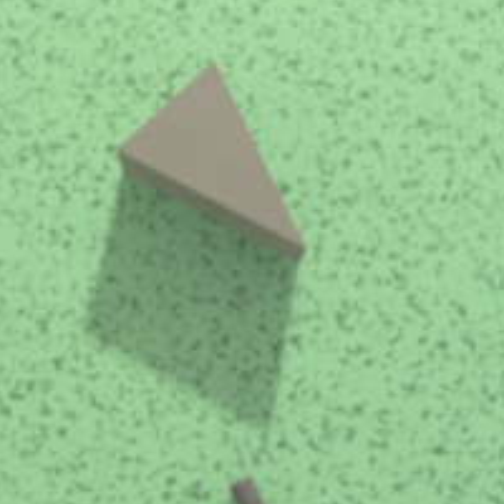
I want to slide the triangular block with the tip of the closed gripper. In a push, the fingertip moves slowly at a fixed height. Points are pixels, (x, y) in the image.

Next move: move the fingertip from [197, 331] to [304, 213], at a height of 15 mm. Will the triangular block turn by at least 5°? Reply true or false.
true
